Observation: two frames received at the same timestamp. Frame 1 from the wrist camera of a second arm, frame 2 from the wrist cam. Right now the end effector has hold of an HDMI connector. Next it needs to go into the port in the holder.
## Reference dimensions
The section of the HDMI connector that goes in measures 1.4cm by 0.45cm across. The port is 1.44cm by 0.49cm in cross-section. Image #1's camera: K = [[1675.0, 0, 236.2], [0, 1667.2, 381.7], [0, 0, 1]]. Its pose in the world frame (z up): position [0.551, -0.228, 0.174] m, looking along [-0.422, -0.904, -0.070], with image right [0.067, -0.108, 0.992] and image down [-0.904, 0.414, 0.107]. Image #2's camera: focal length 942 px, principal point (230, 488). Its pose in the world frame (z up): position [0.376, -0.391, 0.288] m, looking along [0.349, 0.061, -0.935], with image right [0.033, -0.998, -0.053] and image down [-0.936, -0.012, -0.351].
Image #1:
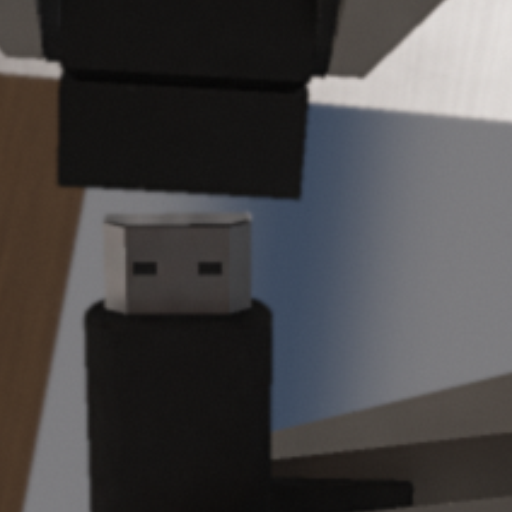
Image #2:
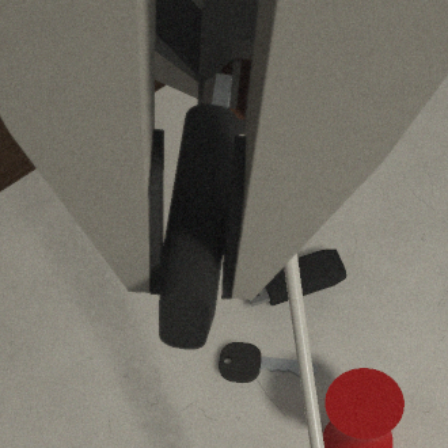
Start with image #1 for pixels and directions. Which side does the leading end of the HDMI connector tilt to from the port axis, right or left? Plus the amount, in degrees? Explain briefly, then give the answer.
Leading end at (177, 218)
20 mm back along its center line: (179, 414)
If it were straight, that would be at (167, 407)
The difference has a component of 12.6 px right
At about 10.08 px/mm, that's 12.6 / 10.08 = 1.2 mm
Its tail end leans asin(1.2 / 20) = 3° that way, so its leading end points left
So: Left, 3°
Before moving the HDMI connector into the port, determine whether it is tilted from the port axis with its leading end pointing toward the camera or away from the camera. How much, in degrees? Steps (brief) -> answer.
Leading end at (177, 218)
20 mm back along its center line: (179, 414)
If it were straight, that would be at (167, 407)
The difference has a component of 6.8 px toward the camera
At about 4.41 px/mm, that's 6.8 / 4.41 = 1.5 mm
Its tail end leans asin(1.5 / 20) = 4° that way, so its leading end points away from the camera
So: Away, 4°
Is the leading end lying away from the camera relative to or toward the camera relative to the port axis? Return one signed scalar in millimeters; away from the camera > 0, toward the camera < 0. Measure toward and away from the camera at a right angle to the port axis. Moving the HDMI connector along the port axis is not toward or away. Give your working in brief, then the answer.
Image #1: leading end at (177, 218), port at (180, 171)
Image #2: leading end at (216, 104), port at (234, 89)
Let g be the gap along the axis, d the offset away from image #1's camera, and s the offset to the right in image #1
s ≈ 0.0 mm
In image #1 it looks 4.4 mm out along the axis: 0.95 g - 0.31 d = 4.4
In image #2 it looks -3.1 mm across the axis (right is positive): 1.0 d + 0.04 s = -3.1
Solving: g = 3.6 mm, d = -3.1 mm
So: -3.1
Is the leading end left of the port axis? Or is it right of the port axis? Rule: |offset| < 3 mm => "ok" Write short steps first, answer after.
Leading end at (177, 218), port at (180, 171)
Gap along the axis ≈ 3.6 mm
Pushed straight in, it lands at (179, 182)
Its miss has a component of 0.5 px left
Scale that way ≈ 10.59 px/mm
Offset = 0.5 / 10.59 = 0.0 mm
So: ok
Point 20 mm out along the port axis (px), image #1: (170, 361)
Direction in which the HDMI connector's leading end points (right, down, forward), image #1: [0.00, -0.94, -0.35]
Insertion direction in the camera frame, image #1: [0.06, -0.90, -0.42]
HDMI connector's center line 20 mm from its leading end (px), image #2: (203, 192)
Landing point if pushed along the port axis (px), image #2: (217, 88)
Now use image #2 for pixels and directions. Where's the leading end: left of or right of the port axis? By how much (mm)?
Left, 3.1 mm
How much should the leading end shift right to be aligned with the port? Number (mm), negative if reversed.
3.1
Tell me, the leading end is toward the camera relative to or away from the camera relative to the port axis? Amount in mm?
Toward, 0.1 mm
